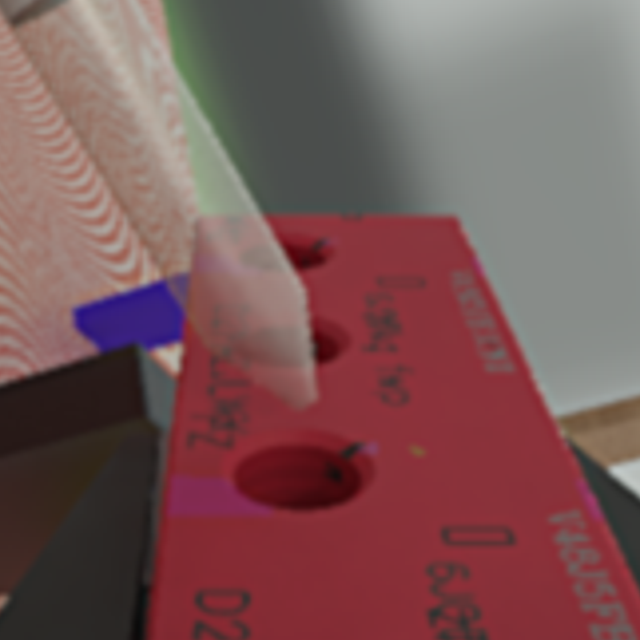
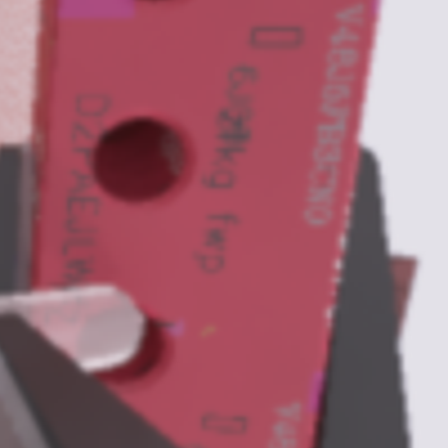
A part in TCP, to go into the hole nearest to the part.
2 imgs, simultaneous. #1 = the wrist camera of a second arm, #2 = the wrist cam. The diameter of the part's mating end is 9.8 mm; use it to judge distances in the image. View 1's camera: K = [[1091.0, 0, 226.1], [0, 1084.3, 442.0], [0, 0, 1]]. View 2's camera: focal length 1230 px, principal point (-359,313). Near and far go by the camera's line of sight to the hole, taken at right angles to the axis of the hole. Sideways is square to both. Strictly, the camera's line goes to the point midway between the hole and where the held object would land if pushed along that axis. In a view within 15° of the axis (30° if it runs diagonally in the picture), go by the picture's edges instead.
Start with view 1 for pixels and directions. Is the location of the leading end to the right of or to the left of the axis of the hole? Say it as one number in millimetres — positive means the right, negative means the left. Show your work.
Leading end at (305,403), hole at (297,467)
Gap along the axis ≈ 3.4 mm
Pushed straight in, it lands at (304,435)
Its miss has a component of 5.1 px to the right
Scale that way ≈ 11.27 px/mm
Offset = 5.1 / 11.27 = 0.5 mm
Answer: 0.5
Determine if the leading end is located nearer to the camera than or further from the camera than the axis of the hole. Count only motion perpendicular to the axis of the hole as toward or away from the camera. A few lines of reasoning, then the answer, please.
View 1: leading end at (305,403), hole at (297,467)
View 2: leading end at (133,320), hole at (120,348)
Let g be the gap along the axis, d the offset away from view 1's camera, and s the offset to the right in view 1
s ≈ 0.4 mm
In view 1 it looks 5.8 mm out along the axis: 0.84 g + 0.54 d = 5.8
In view 2 it looks -3.2 mm out along the axis: 0.38 g - 0.86 d + 0.33 s = -3.2
Solving: g = 3.4 mm, d = 5.4 mm
Answer: further
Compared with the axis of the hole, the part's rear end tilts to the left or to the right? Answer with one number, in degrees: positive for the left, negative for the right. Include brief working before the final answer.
Leading end at (305,403)
30 mm back along its center line: (125,103)
If it were straight, that would be at (320,56)
The difference has a component of 200.0 px to the left
At about 12.65 px/mm, that's 200.0 / 12.65 = 15.8 mm
Its rear end leans asin(15.8 / 30) = 32° that way, so its leading end points to the right
Answer: 32
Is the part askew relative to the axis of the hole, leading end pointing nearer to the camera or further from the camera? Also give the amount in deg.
nearer, 12°
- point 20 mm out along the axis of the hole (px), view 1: (306,250)
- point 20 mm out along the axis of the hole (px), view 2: (136,412)
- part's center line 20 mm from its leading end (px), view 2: (57,333)
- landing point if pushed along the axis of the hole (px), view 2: (130,311)
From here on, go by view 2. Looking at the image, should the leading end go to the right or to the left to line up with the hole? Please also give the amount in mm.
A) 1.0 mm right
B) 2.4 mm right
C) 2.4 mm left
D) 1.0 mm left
C
